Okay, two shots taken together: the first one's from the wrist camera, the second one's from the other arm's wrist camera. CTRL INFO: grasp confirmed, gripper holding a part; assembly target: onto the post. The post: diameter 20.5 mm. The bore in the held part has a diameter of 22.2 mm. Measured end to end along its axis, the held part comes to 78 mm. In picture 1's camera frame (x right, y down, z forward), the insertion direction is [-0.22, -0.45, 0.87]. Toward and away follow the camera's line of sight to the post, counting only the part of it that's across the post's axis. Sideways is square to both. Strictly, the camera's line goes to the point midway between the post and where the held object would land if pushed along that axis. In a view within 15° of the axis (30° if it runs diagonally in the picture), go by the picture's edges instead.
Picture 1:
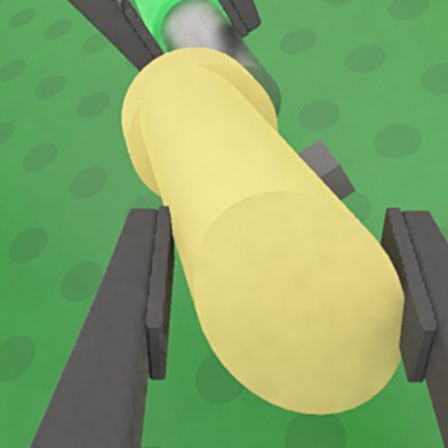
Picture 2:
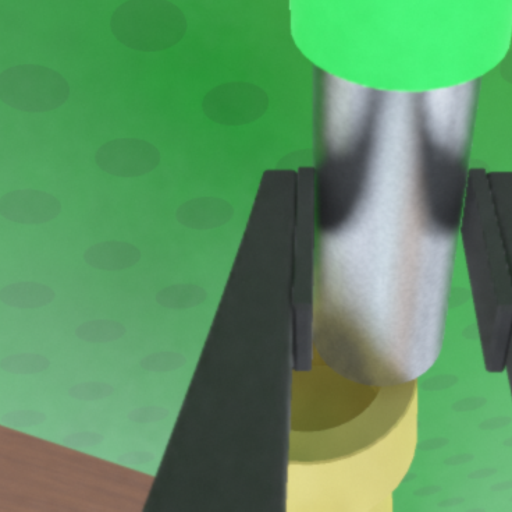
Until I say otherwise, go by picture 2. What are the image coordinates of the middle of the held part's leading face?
(311, 369)
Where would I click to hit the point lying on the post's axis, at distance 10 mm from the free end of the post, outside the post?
(374, 368)
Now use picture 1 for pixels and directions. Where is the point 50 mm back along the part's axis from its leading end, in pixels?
(249, 215)
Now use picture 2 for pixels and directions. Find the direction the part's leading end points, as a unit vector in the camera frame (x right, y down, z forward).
[-0.04, -0.85, -0.52]
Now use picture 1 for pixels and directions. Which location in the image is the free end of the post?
(239, 106)
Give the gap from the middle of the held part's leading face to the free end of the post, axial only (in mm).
2 mm
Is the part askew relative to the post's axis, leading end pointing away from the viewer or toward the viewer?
away
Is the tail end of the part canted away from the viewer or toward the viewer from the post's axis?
toward
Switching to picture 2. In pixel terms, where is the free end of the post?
(377, 328)
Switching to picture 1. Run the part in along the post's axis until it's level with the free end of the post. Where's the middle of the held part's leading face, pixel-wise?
(190, 111)
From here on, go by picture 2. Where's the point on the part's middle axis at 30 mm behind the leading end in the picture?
(320, 490)
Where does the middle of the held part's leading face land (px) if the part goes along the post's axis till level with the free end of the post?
(311, 360)
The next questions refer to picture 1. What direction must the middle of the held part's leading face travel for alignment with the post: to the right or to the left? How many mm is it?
right, 11 mm
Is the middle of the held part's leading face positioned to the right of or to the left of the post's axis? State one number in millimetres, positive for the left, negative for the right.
11
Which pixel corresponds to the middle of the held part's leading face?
(192, 115)
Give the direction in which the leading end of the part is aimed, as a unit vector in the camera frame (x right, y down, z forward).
[-0.22, -0.35, 0.91]
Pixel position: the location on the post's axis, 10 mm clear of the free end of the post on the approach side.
(250, 125)
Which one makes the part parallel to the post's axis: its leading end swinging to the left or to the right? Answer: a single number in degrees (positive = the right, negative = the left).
2.7
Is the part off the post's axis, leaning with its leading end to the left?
yes
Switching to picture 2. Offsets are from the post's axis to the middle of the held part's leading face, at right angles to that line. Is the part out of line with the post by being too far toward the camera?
Yes
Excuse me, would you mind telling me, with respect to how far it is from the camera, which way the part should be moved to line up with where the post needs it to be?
Farther from the camera
